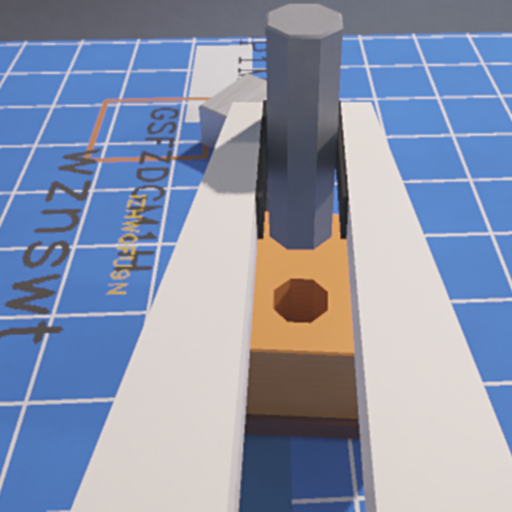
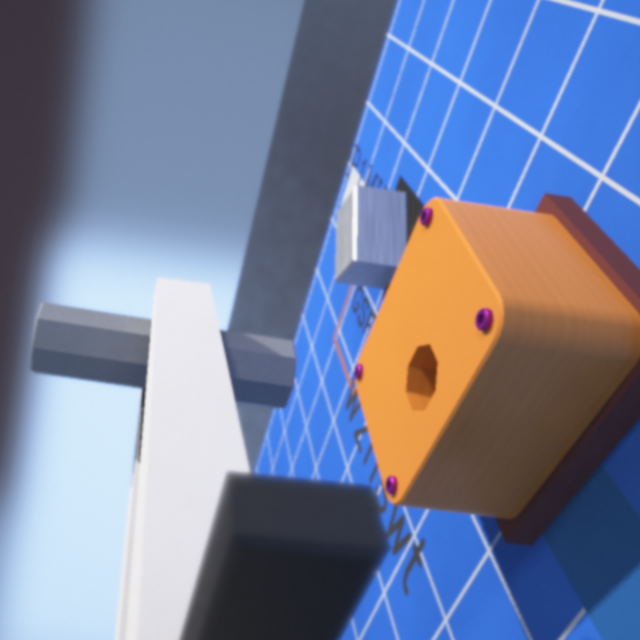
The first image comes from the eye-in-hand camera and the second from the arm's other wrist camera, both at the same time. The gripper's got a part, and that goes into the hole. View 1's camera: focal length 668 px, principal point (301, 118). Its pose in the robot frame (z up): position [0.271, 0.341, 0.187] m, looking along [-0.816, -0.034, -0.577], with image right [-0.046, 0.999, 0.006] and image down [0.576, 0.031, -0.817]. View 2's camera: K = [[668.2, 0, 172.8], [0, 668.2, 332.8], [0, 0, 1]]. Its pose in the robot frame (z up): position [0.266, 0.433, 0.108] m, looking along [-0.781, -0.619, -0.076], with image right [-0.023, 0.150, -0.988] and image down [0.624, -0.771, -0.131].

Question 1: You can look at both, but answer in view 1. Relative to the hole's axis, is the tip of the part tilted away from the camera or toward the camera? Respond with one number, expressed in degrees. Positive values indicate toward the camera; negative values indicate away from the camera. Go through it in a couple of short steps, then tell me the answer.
Tip at (300, 229)
50 mm back along its center line: (303, 48)
If it were straight, that would be at (301, 51)
The difference has a component of 2.9 px away from the camera
At about 2.42 px/mm, that's 2.9 / 2.42 = 1.2 mm
Its tail end leans asin(1.2 / 50) = 1° that way, so its tip points toward the camera
So: 1

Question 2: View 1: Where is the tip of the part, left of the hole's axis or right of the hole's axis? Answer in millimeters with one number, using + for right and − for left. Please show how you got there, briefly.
Tip at (300, 229), hole at (300, 299)
Gap along the axis ≈ 33.2 mm
Pushed straight in, it lands at (299, 316)
Its miss has a component of 0.7 px left
Scale that way ≈ 3.59 px/mm
Offset = 0.7 / 3.59 = 0.2 mm
So: -0.2

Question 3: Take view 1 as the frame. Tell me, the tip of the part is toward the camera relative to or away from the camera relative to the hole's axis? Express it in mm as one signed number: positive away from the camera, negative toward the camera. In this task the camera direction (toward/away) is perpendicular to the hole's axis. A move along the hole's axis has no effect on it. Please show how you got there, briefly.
View 1: tip at (300, 229), hole at (300, 299)
View 2: tip at (287, 375), hole at (421, 377)
Let g be the gap along the axis, d the offset away from view 1's camera, and s the offset to the right in view 1
s ≈ -0.2 mm
In view 1 it looks 16.8 mm out along the axis: 0.64 g + 0.77 d = 16.8
In view 2 it looks 28.2 mm out along the axis: 0.91 g + 0.34 d - 0.25 s = 28.2
Solving: g = 33.0 mm, d = -5.6 mm
So: -5.6

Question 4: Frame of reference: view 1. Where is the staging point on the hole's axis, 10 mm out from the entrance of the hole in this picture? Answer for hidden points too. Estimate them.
(300, 275)

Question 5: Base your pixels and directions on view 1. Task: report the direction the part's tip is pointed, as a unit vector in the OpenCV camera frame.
[-0.01, 0.83, 0.56]

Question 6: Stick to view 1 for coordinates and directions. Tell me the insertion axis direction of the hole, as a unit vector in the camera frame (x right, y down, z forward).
[-0.01, 0.82, 0.58]

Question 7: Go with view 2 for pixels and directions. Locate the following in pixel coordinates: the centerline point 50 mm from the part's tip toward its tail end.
(67, 342)

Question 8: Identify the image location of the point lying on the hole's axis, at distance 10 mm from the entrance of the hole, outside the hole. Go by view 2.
(380, 372)

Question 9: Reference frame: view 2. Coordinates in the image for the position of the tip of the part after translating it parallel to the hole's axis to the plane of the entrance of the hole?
(427, 393)
